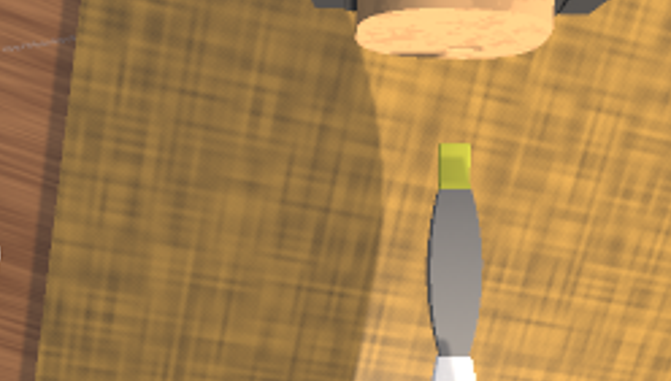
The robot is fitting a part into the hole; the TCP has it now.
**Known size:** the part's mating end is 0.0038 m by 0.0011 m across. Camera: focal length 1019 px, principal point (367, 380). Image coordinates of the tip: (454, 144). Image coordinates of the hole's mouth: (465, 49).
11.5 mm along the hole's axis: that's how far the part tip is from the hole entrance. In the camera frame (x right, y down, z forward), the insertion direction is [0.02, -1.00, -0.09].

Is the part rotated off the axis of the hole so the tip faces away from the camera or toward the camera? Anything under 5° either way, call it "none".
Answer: none
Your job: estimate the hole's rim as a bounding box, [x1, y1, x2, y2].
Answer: [447, 47, 484, 51]
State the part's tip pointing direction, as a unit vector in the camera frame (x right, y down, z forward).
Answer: [0.00, -1.00, -0.09]
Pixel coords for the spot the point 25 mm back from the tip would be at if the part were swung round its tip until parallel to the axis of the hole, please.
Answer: (449, 349)
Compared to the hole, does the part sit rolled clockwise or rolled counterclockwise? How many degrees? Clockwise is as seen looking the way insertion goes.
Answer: Hard to tell from this view: somewhere between 22.0° clockwise and 18.0° counterclockwise. I'd look again from closer, or from another side.
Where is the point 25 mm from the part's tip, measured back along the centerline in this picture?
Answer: (453, 349)
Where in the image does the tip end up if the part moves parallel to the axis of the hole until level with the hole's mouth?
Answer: (456, 47)
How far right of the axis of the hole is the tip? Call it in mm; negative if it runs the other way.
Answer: -1.1
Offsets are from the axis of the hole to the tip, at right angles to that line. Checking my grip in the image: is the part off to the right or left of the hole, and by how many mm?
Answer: Left, 1.1 mm
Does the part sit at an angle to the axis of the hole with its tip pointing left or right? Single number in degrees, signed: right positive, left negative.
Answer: -1.2
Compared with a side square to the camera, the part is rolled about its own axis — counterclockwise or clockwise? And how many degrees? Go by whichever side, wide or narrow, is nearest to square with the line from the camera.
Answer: Can't tell exactly from this view: somewhere between 17.0° clockwise and 23.0° counterclockwise. A closer look or another angle would help.
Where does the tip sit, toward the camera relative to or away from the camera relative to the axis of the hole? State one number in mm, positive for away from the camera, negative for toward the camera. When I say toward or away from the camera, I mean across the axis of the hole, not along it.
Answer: -1.2
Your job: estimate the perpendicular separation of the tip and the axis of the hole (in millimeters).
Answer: 1.6 mm
